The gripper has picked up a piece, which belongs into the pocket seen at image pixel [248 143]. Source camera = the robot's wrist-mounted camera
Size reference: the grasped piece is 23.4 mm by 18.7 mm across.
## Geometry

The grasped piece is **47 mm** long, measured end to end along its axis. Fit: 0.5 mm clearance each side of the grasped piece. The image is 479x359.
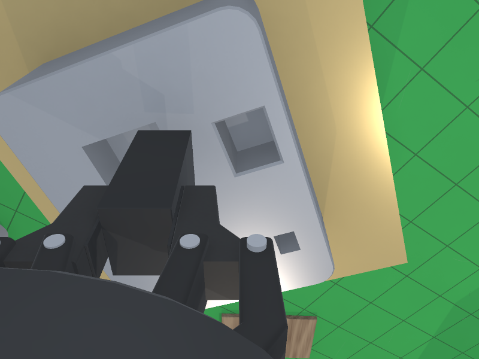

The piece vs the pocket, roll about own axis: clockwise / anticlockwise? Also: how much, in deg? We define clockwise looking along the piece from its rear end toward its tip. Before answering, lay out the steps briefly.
Across its tip, its midline runs from (142, 159) to (193, 159)
Matched to the pocket, that would run from (145, 166) to (191, 151)
So it's rolled about 20° clockwise
Answer: Clockwise, 20°
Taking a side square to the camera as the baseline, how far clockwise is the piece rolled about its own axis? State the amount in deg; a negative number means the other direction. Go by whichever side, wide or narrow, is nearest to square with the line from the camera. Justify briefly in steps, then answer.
Across its tip, its midline runs from (142, 159) to (193, 159)
Square to the camera, that would run from (143, 151) to (192, 167)
So it's rolled about 21° anticlockwise
Answer: -21
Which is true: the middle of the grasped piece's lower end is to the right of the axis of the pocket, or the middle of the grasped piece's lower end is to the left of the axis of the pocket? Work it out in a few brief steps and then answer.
Tip at (168, 159), pocket at (248, 143)
Gap along the axis ≈ 14.7 mm
Pushed straight in, it lands at (174, 140)
Its miss has a component of 73.5 px to the left
Scale that way ≈ 2.52 px/mm
Offset = 73.5 / 2.52 = 29.2 mm
Answer: Left
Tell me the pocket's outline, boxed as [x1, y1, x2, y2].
[214, 108, 281, 174]
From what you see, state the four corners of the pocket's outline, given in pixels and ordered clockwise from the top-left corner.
(214, 124), (262, 108), (281, 161), (236, 174)
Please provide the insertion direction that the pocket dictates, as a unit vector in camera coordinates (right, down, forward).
[0.02, -0.55, 0.83]
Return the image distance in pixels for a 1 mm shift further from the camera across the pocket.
2.2
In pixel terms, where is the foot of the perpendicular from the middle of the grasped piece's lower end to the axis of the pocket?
(248, 162)
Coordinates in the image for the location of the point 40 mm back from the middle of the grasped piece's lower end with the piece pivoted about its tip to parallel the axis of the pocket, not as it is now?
(143, 229)
